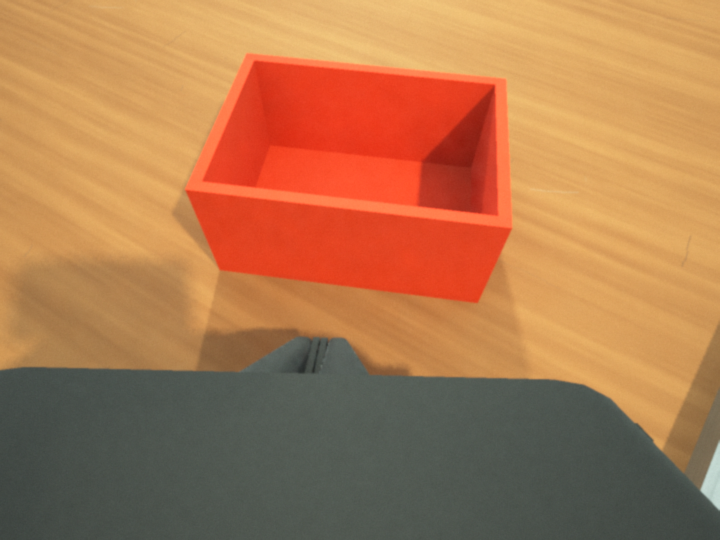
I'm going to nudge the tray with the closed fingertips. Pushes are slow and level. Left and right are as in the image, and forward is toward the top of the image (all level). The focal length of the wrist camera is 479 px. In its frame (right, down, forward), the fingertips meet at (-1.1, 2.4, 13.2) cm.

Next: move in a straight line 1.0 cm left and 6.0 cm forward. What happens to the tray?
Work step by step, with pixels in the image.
The push goes from (320, 356) to (298, 191).
In the image, it goes mostly up.
The center of mass is at (360, 184). Projected to the push's height, it's at (360, 156).
The push's line passes left of the center of mass.
Pushing up, left of the center of mass, turns it clockwise.
Answer: It slides, and turns clockwise by about 15° (seen from above).
